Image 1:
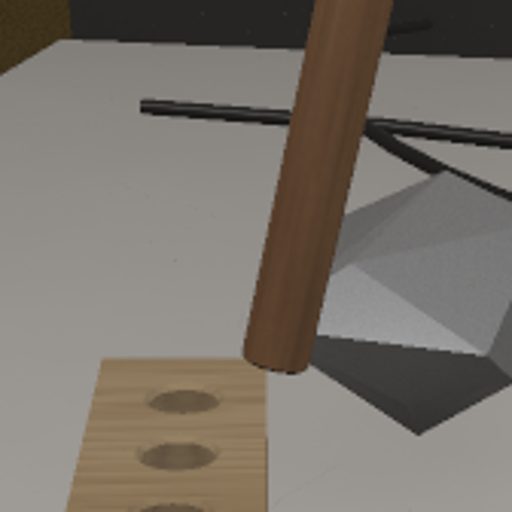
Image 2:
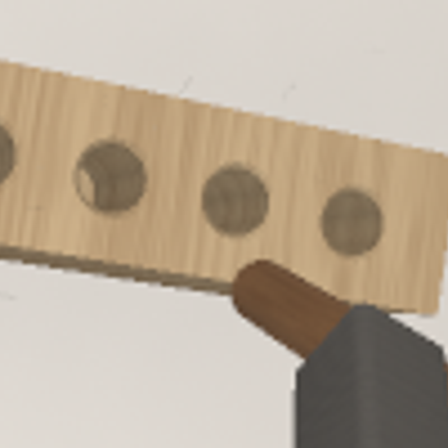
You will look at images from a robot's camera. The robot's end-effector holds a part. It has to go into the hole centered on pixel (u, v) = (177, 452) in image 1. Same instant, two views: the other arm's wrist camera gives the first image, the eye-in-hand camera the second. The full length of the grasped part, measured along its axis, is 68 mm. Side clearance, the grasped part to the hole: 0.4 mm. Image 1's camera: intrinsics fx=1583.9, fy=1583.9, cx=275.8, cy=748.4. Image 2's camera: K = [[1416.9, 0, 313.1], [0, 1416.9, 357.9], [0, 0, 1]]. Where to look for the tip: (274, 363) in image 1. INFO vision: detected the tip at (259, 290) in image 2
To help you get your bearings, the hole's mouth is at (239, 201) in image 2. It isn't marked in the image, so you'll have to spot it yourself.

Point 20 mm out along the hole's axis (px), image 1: (170, 273)
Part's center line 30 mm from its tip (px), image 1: (339, 69)
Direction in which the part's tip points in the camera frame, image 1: [-0.21, 0.85, 0.48]
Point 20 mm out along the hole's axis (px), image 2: (296, 191)
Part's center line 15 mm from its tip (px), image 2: (310, 322)
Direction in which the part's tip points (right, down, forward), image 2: [-0.40, -0.28, 0.88]
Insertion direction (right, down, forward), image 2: [-0.36, -0.05, 0.93]
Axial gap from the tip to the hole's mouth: 9.9 mm
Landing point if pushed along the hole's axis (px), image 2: (233, 289)
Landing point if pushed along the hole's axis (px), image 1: (274, 448)

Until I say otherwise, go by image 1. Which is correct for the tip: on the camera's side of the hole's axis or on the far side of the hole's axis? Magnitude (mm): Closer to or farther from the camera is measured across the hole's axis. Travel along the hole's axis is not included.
Far side, 0.6 mm

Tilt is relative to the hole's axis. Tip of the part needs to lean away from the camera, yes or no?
Yes

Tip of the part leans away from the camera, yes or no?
No

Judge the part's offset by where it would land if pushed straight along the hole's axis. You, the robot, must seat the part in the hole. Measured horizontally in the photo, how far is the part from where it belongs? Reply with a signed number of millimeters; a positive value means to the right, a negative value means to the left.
+10.7 mm

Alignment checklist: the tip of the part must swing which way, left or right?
right

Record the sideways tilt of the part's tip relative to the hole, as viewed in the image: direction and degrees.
Left, 12.6°
